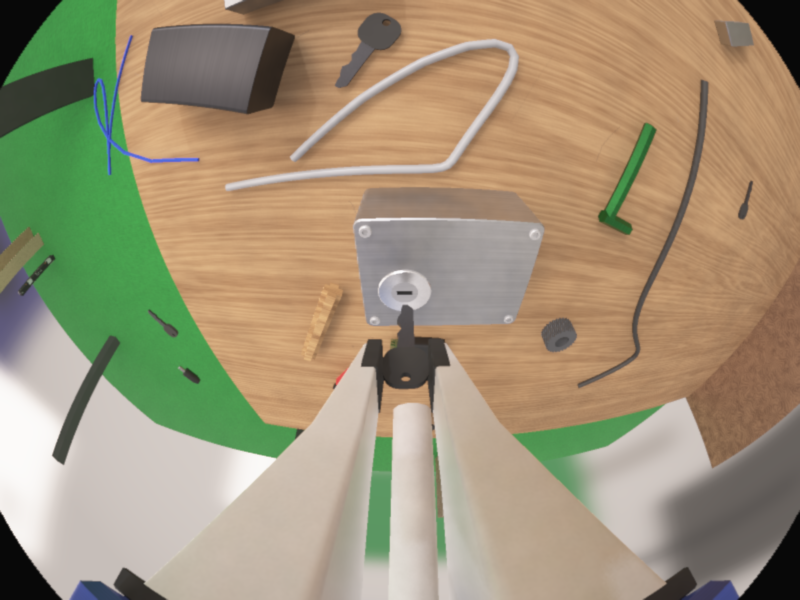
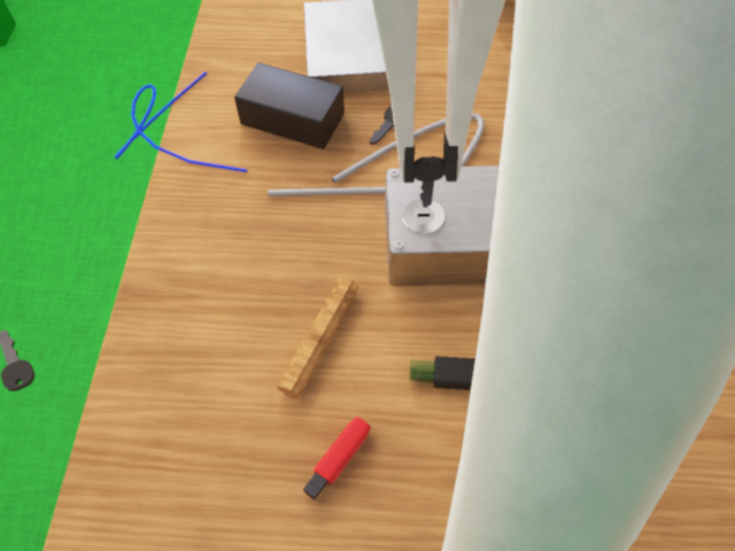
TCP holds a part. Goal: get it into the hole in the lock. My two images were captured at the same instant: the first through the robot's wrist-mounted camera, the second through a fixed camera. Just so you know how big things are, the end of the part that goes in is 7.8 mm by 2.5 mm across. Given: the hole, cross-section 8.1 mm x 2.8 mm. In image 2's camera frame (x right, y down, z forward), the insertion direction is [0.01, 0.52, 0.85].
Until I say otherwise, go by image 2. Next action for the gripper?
It's lined up and straight, so push it straight in.
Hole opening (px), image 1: [404, 292]
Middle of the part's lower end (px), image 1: [404, 306]
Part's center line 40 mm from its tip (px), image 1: [405, 377]
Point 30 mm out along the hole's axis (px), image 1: [404, 338]
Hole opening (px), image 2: [423, 215]
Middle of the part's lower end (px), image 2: [424, 205]
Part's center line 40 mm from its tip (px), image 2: [429, 163]
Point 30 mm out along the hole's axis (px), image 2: [426, 185]
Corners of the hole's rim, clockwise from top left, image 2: [417, 213], [430, 213], [430, 216], [417, 217]
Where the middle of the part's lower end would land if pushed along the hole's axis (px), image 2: [423, 215]
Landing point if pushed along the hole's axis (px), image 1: [404, 292]
